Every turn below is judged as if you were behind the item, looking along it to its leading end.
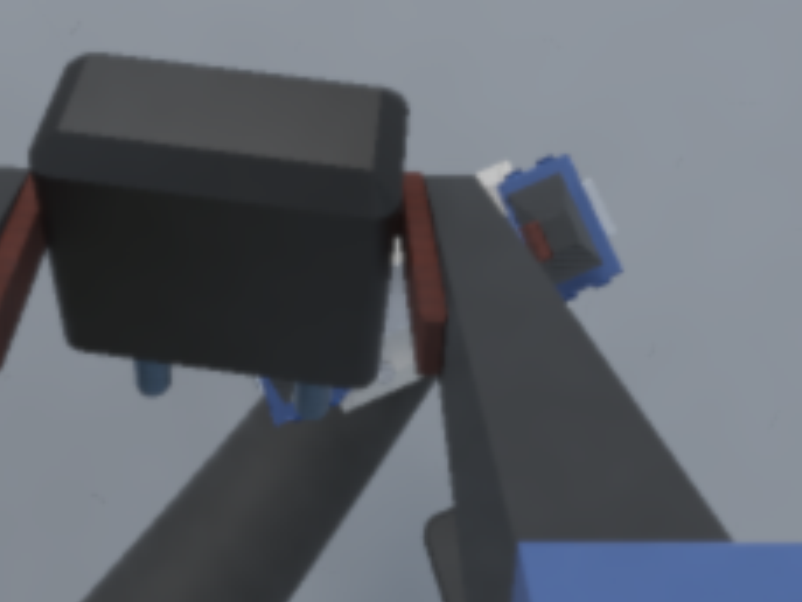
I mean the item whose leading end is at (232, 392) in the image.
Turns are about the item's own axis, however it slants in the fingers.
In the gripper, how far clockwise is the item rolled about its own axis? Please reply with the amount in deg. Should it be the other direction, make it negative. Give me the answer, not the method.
7

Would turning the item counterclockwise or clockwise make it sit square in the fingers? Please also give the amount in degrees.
7° counterclockwise
